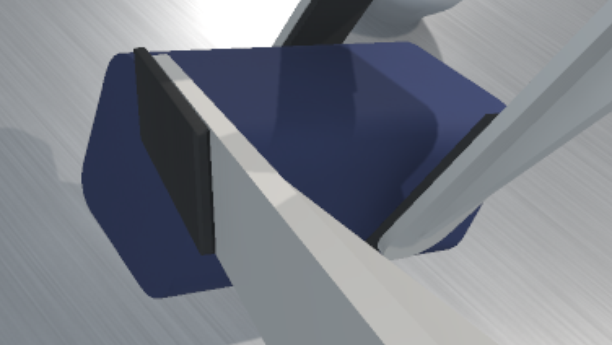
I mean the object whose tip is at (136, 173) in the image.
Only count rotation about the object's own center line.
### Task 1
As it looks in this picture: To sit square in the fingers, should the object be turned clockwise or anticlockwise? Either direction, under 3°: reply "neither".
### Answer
clockwise

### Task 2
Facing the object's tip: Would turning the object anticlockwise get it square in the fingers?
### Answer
no

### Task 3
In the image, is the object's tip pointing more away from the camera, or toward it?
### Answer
toward

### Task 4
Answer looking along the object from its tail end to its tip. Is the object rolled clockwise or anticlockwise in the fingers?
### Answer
clockwise

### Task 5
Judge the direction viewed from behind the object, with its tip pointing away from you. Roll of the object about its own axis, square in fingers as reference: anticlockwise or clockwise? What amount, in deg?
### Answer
clockwise, 14.6°
